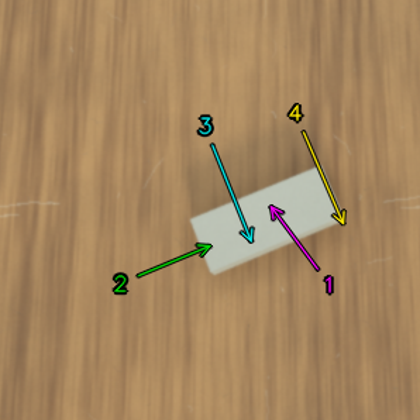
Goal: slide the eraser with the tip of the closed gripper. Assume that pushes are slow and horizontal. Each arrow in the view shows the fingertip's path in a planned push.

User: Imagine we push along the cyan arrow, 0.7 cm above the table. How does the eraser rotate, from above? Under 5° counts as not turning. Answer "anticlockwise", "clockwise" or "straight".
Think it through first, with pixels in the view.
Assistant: The push goes from (212, 144) to (251, 240).
In the view, it goes mostly down.
The center of mass is at (267, 220).
The push's line passes left of the center of mass.
Pushing down, left of the center of mass, turns it counterclockwise.
Answer: anticlockwise
